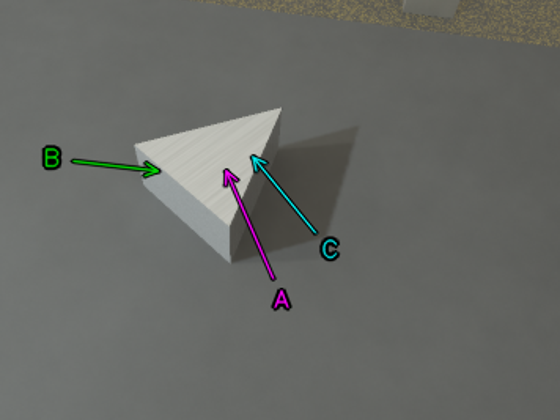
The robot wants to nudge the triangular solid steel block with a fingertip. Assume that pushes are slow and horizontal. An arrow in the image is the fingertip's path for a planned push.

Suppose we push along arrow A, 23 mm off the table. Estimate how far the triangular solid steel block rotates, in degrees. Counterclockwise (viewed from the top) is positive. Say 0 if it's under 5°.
-26
